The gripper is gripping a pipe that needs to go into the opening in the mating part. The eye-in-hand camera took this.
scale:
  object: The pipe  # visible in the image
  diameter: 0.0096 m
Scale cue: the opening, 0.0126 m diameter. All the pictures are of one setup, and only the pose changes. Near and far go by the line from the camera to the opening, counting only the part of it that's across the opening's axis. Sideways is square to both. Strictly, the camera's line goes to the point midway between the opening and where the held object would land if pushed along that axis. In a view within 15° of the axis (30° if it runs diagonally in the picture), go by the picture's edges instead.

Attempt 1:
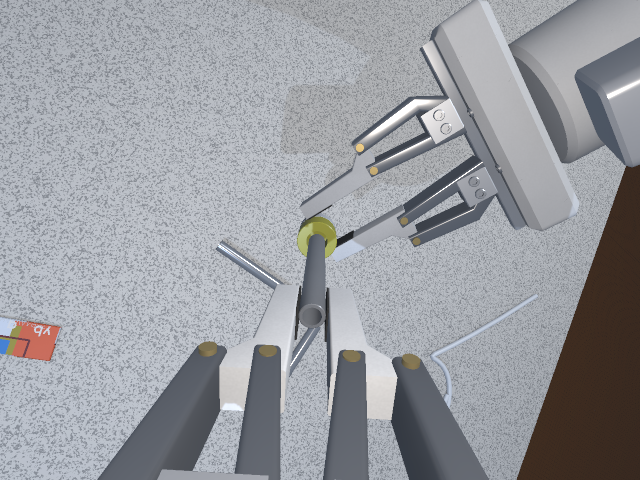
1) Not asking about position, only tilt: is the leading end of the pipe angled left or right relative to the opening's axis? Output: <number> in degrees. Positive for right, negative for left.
0.0

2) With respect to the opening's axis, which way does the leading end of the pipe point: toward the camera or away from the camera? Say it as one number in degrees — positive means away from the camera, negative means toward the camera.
0.0

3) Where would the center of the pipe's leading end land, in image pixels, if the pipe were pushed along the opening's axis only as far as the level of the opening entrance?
(316, 241)

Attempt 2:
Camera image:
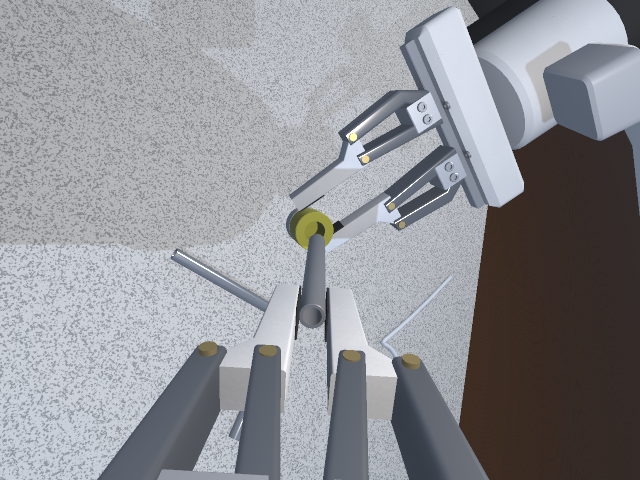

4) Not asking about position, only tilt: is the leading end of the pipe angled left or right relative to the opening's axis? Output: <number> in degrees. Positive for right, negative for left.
18.8

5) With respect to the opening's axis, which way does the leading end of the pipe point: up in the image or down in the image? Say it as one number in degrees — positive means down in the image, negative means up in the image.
-2.3

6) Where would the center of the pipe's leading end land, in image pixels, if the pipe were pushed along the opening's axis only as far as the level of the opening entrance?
(316, 241)

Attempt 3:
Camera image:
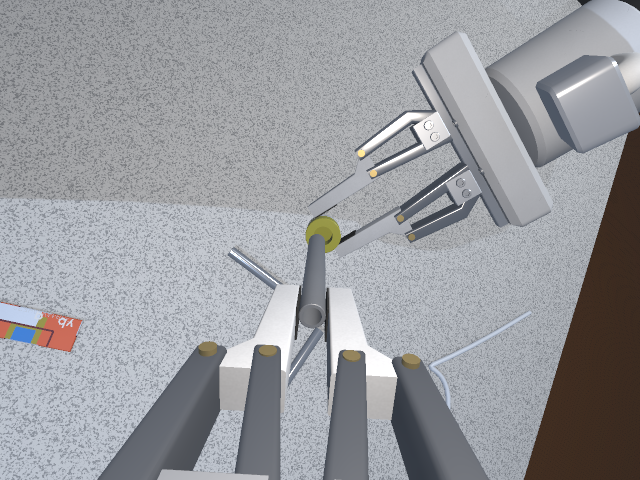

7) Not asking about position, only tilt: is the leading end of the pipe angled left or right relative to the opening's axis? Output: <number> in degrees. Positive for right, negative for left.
0.0

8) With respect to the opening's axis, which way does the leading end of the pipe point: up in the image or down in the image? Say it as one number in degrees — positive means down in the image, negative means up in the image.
-6.2

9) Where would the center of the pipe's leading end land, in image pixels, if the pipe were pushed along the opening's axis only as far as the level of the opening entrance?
(317, 234)

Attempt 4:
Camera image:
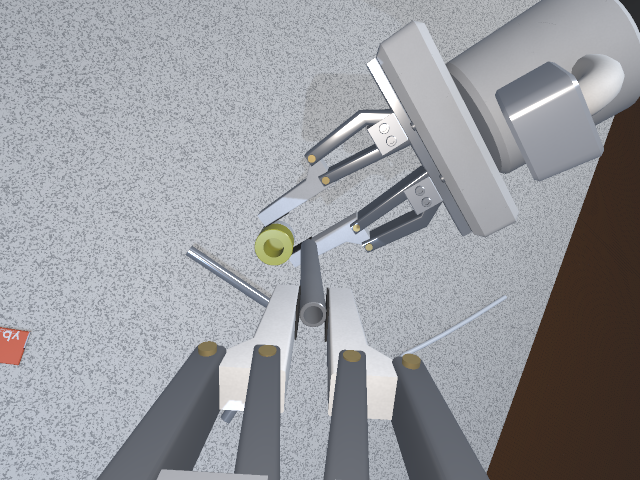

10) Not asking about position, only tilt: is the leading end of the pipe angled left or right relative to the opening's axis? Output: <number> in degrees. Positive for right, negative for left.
-1.6

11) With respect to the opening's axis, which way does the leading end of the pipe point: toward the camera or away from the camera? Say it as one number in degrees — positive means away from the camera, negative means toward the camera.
2.6

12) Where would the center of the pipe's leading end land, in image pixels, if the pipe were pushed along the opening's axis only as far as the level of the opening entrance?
(309, 242)

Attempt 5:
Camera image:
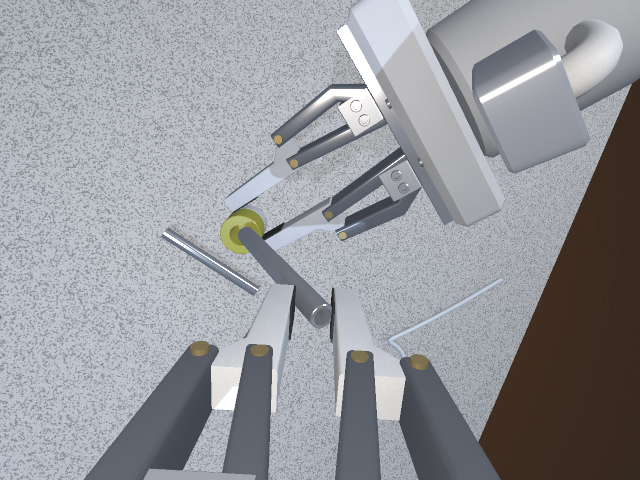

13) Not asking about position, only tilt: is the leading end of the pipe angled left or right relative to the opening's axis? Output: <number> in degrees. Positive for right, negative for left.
-23.9

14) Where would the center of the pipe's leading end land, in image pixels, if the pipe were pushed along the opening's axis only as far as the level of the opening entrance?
(248, 231)
